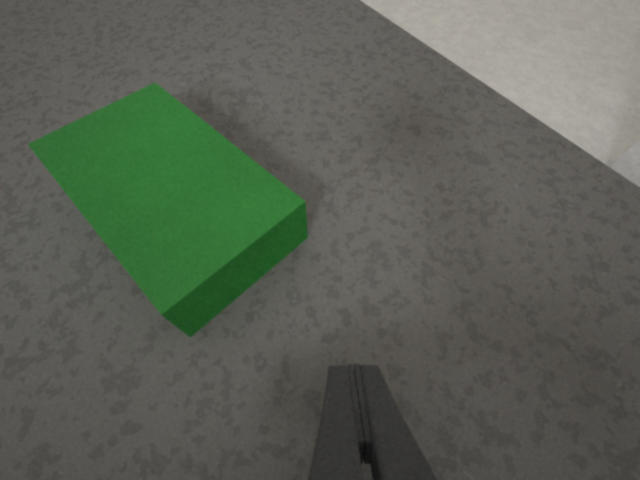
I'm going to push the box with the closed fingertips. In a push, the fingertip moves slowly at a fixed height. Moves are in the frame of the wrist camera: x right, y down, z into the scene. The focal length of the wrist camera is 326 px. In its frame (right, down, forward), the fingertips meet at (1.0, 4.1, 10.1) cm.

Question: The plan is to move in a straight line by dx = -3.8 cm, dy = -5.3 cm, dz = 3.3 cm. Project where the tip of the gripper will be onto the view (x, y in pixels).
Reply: (252, 210)

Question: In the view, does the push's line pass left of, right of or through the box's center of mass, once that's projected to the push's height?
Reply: Right of it

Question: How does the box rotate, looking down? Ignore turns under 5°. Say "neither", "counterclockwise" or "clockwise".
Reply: counterclockwise
